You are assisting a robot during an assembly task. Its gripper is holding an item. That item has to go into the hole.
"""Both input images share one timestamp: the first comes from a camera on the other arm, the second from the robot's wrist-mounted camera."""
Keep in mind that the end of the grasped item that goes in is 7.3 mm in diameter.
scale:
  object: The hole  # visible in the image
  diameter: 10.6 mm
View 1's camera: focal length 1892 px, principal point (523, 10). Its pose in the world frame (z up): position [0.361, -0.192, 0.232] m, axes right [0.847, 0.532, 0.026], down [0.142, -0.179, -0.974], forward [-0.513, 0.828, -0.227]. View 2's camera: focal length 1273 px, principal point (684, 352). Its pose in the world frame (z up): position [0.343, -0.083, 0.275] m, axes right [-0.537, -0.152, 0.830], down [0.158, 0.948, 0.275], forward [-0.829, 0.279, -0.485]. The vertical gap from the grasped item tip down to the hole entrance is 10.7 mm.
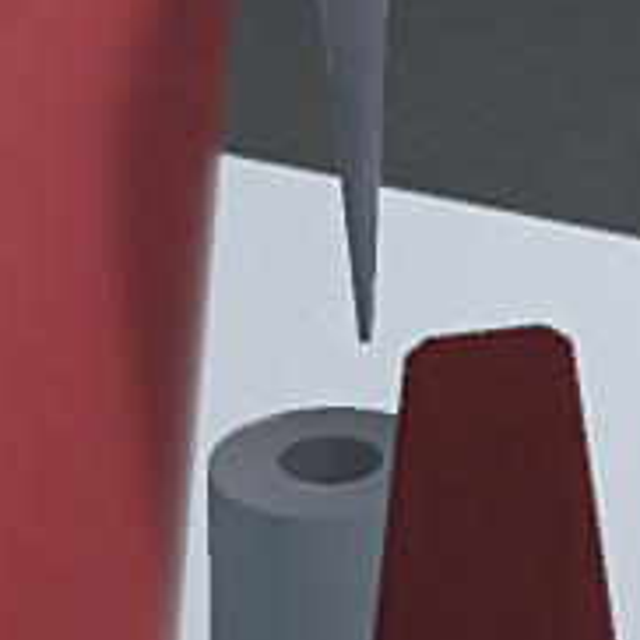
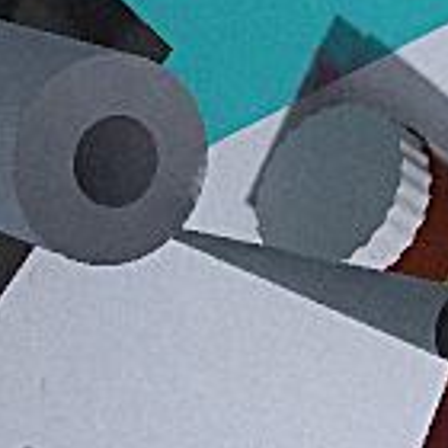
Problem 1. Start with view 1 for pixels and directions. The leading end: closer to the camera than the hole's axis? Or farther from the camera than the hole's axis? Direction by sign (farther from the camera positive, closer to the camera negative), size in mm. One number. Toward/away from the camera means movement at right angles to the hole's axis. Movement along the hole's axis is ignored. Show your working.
View 1: leading end at (365, 340), hole at (330, 459)
View 2: leading end at (175, 233), hole at (117, 161)
Let g be the gap along the axis, d the offset away from view 1's camera, and s the offset to the right in view 1
s ≈ 3.5 mm
In view 1 it looks 11.6 mm out along the axis: 0.9 g + 0.44 d = 11.6
In view 2 it looks 5.5 mm across the axis (down is positive): 0.56 d + 0.83 s = 5.5
Solving: g = 10.6 mm, d = 4.6 mm
Answer: 4.6
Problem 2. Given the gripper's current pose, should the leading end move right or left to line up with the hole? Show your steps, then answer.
Leading end at (365, 340), hole at (330, 459)
Gap along the axis ≈ 10.7 mm
Pushed straight in, it lands at (364, 438)
Its miss has a component of 34.2 px right
Scale that way ≈ 9.9 px/mm
Offset = 34.2 / 9.9 = 3.5 mm
Answer: left
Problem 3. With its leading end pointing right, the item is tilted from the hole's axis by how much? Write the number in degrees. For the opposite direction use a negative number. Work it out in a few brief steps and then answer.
Leading end at (365, 340)
30 mm back along its center line: (355, 50)
If it were straight, that would be at (367, 51)
The difference has a component of 12.7 px left
At about 10.25 px/mm, that's 12.7 / 10.25 = 1.2 mm
Its tail end leans asin(1.2 / 30) = 2° that way, so its leading end points right
Answer: 2
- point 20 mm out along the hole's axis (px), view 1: (331, 270)
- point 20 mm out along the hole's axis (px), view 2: (232, 200)
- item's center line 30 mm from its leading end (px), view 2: (377, 298)
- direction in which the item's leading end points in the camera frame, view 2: [-0.86, -0.26, 0.45]
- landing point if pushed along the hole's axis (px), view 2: (116, 211)
